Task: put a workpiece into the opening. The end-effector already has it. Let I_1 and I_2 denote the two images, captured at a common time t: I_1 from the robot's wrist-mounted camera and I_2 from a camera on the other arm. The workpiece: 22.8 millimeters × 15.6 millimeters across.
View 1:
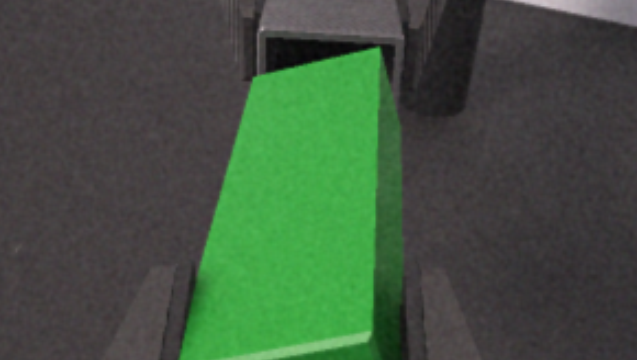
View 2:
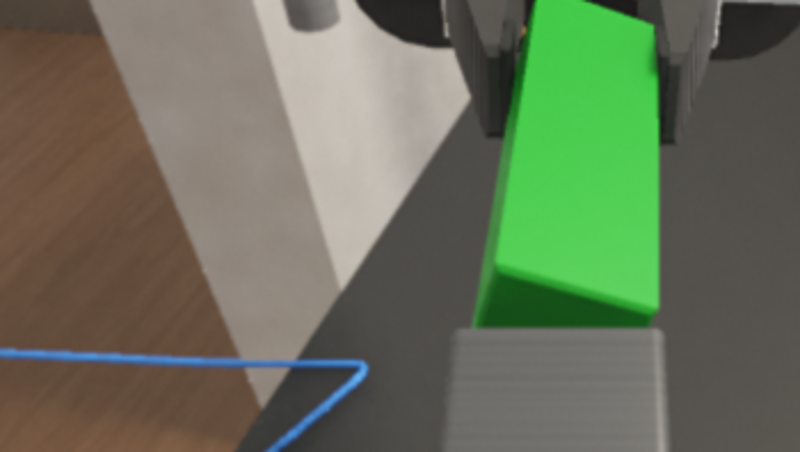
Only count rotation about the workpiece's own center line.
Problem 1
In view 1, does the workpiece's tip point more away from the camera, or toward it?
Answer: away
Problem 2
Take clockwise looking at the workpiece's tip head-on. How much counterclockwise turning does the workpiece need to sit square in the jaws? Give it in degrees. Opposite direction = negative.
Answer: 16
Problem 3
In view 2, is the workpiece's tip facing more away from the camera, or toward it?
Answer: toward
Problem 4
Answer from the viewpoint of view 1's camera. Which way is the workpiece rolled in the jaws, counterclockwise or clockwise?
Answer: counterclockwise
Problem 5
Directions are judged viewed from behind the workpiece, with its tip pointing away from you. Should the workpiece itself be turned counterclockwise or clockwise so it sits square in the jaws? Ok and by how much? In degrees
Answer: clockwise, 16°
